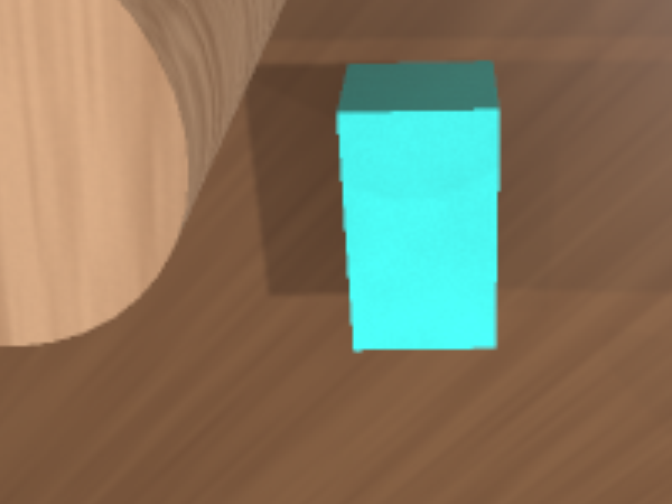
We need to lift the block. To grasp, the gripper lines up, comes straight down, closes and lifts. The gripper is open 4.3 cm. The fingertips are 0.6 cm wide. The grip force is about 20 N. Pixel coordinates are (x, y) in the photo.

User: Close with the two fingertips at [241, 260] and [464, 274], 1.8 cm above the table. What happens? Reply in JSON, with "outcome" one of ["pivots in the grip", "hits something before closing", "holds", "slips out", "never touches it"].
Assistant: {"outcome": "hits something before closing"}
